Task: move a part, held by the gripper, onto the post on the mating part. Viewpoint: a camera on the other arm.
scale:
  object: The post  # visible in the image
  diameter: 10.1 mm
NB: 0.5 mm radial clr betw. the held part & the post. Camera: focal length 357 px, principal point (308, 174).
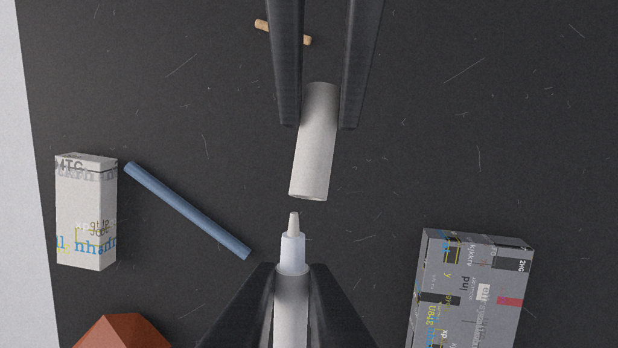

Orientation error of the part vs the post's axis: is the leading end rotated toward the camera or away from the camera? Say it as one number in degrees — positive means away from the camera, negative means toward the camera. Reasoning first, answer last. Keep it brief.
If it were straight, the part would be seen about 75° from end-on
It's seen about 95° from end-on
Its tail end leans 95 - 75 = 20° away from the camera, so its leading end points toward the camera
Answer: -20

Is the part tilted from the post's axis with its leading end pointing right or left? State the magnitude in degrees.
left, 7°

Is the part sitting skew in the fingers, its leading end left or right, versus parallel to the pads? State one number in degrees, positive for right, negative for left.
-5
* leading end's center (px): (307, 197)
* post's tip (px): (294, 212)
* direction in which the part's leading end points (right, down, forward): [-0.15, 0.98, -0.15]
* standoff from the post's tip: 6.2 mm
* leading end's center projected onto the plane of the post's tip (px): (306, 213)
